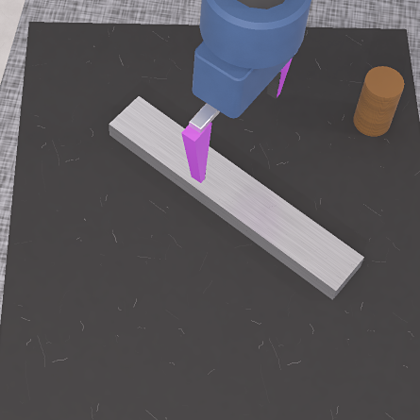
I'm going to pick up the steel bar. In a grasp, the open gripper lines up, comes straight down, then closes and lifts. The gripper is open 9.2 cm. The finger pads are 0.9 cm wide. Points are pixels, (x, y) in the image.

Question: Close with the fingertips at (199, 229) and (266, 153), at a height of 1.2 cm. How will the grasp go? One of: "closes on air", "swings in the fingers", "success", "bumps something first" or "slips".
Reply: success
